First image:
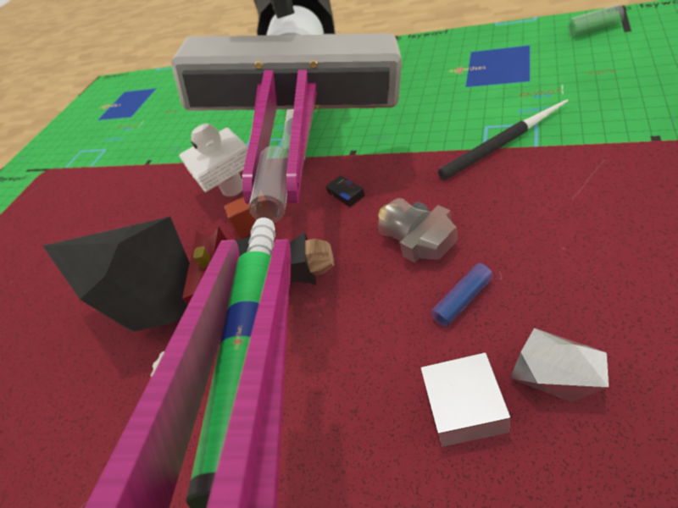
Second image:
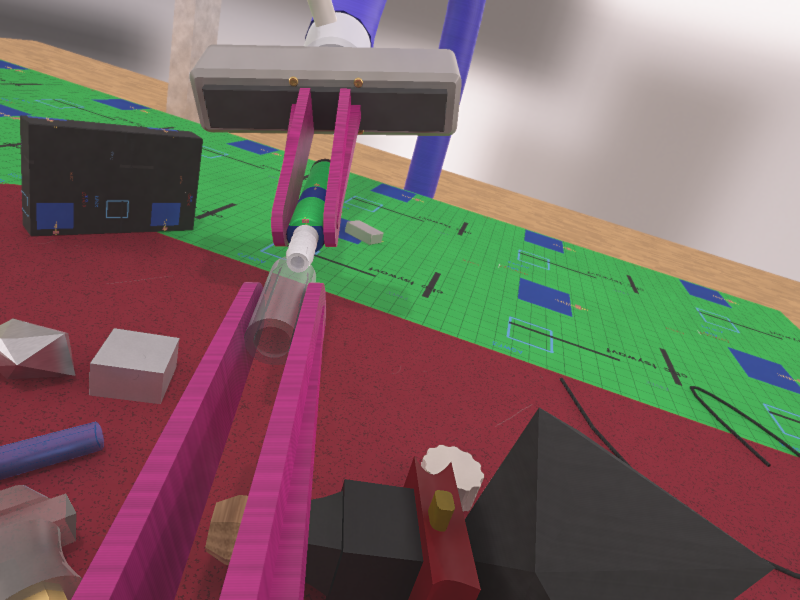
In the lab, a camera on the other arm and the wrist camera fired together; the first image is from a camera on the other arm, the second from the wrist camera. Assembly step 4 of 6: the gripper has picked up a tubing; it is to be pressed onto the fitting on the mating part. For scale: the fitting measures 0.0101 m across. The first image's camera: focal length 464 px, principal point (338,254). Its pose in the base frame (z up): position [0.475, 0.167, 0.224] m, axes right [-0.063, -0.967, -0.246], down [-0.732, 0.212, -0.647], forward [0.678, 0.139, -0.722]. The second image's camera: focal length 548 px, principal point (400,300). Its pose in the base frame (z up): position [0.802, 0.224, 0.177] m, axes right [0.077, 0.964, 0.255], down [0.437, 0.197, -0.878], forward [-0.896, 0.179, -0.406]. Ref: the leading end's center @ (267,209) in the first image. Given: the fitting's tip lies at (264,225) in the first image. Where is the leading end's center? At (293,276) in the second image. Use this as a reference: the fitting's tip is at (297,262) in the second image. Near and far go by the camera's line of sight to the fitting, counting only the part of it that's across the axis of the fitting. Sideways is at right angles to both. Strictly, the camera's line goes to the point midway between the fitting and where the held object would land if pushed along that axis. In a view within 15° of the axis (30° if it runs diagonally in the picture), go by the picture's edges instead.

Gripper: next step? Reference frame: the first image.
It's lined up and straight, so push it straight on.
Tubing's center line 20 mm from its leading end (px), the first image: (271,183)
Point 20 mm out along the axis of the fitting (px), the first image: (269,196)
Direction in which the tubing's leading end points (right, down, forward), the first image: [0.01, 0.69, -0.73]
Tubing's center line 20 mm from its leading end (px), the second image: (284,305)
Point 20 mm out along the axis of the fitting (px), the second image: (289,289)
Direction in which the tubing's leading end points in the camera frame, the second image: [-0.02, -0.50, 0.87]
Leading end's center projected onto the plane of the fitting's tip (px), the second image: (297,262)
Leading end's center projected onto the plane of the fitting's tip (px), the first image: (264,225)
